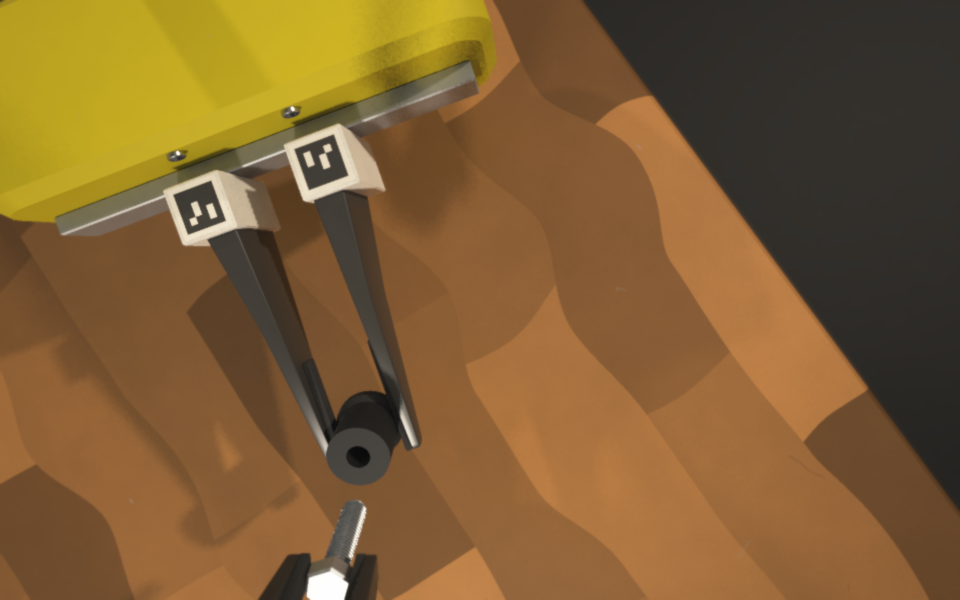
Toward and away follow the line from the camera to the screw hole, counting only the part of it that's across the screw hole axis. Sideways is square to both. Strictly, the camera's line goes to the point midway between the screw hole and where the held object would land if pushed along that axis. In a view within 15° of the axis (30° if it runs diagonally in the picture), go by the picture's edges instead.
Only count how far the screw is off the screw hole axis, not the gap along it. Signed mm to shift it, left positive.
4 mm
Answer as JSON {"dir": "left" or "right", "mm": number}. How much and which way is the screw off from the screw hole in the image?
{"dir": "right", "mm": 4}
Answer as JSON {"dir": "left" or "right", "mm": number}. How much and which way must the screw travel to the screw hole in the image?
{"dir": "left", "mm": 4}
